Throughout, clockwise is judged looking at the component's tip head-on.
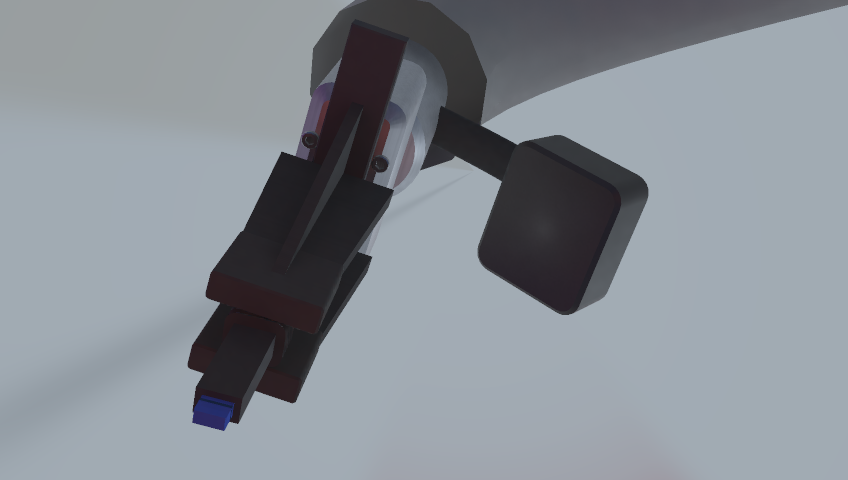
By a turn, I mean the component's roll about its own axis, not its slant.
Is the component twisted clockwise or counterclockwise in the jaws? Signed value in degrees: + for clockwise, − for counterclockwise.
-5
